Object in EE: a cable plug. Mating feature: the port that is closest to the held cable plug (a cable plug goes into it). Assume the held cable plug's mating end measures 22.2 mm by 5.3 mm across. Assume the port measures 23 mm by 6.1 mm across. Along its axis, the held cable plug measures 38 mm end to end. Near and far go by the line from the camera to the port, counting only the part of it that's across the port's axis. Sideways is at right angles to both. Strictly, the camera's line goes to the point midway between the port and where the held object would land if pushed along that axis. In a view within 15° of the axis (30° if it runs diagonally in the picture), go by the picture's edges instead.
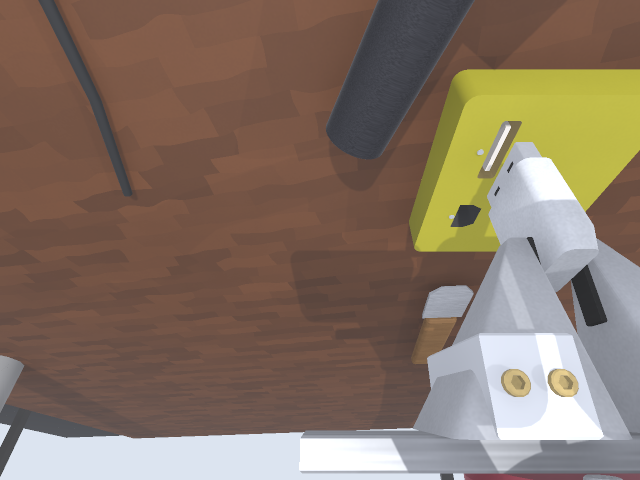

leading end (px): (507, 171)
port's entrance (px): (497, 151)
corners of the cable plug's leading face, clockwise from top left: (515, 141), (533, 141), (501, 196), (485, 196)
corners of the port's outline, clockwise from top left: (503, 120), (523, 120), (493, 178), (476, 178)
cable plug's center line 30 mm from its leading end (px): (546, 248)
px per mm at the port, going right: 3.5
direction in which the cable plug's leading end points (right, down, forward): [0.00, -0.78, 0.62]
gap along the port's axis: 10 mm
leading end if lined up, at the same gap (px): (507, 171)
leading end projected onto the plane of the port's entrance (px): (497, 151)
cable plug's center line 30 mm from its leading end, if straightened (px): (546, 248)

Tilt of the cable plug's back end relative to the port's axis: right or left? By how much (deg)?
0.0 deg

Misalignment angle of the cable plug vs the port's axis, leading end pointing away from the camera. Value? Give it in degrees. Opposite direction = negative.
0.0
